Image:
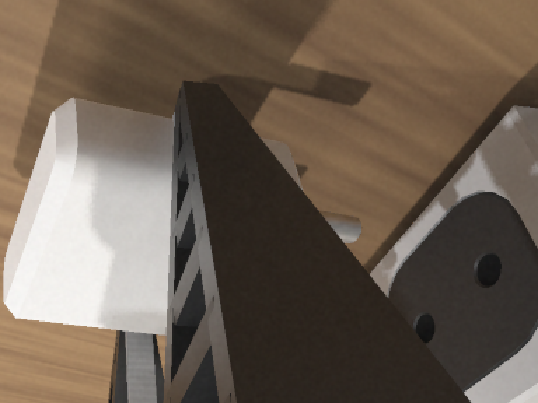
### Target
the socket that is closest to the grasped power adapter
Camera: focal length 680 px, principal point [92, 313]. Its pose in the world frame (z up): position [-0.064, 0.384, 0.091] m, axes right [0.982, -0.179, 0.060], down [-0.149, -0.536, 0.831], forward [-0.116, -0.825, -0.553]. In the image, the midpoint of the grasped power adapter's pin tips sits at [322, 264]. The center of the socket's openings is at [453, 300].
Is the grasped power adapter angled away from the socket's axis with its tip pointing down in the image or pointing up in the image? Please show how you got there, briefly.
Tip at [322, 264]
50 mm back along its center line: [47, 220]
If it were straight, that would be at [40, 244]
The difference has a component of 23.4 px up in the image
At about 6.3 px/mm, that's 23.4 / 6.3 = 3.7 mm
Its tail end leans asin(3.7 / 50) = 4° that way, so its tip points down in the image
Answer: down
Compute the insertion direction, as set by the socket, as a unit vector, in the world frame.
[0.93, -0.36, 0.00]
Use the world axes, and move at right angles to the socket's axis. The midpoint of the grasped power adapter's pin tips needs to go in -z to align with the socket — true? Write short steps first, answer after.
Move down in the image ≈ 5.0 mm, along [-0.22, -0.58, 0.78]
Move away from the camera ≈ 0.5 mm, along [-0.28, -0.73, -0.62]
z: 5.0 × 0.78 + 0.5 × -0.62 = 3.6 mm
Answer: no
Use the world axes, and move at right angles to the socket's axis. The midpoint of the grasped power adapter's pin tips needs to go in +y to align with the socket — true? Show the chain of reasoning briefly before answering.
Move down in the image ≈ 5.0 mm, along [-0.22, -0.58, 0.78]
Move away from the camera ≈ 0.5 mm, along [-0.28, -0.73, -0.62]
y: 5.0 × -0.58 + 0.5 × -0.73 = -3.3 mm
Answer: no
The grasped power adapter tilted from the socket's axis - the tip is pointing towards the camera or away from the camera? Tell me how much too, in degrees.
5 degrees away
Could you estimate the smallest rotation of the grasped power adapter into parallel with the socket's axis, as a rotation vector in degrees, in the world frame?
[0, 0, 7]
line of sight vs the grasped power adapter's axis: 56 degrees
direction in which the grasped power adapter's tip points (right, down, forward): [0.95, 0.12, 0.28]
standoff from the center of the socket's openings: 27.0 mm
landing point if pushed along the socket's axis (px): [457, 274]
